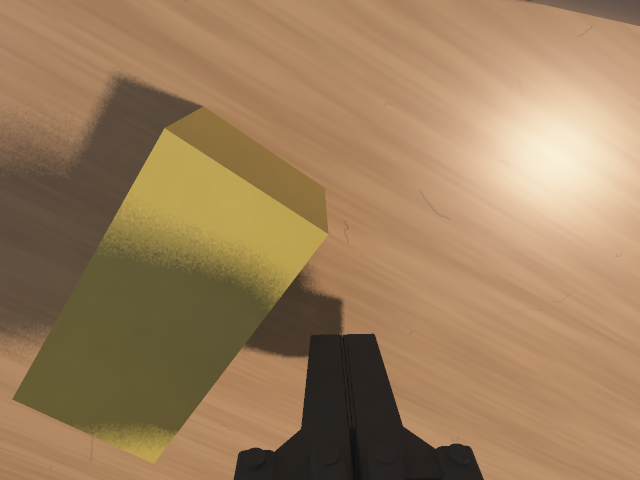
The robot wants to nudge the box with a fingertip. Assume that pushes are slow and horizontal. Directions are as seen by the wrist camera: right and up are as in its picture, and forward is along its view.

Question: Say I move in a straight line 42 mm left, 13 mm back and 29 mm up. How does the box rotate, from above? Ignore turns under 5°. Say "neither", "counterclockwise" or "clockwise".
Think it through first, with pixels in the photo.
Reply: The push goes from (342, 365) to (197, 275).
In the photo, it goes mostly left.
The center of mass is at (178, 286). Projected to the push's height, it's at (180, 282).
The push's line passes above the center of mass.
Pushing left, above the center of mass, turns it counterclockwise.
Answer: counterclockwise

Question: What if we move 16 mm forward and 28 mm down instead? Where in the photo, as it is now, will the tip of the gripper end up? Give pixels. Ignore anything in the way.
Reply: (340, 435)

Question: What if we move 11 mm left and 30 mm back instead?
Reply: (302, 398)

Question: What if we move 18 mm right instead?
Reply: (400, 365)

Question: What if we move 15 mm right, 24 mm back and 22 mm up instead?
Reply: (406, 305)
